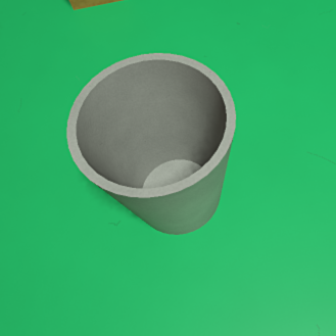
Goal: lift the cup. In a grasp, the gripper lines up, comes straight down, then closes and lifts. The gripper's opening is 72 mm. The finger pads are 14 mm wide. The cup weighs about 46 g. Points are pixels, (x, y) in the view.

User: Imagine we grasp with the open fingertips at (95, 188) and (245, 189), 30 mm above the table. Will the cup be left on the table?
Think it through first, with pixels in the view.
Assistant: Way in: clear.
The fingers overlap it by 48 mm from their tips.
Width at the pads: 64 mm
Once gripped, the pads press on it about 10° from head-on.
Weight: about 46 g
Center of mass: (168, 164), 9 mm horizontally from the middle of where it's gripped
The pads can hold that.
Answer: No
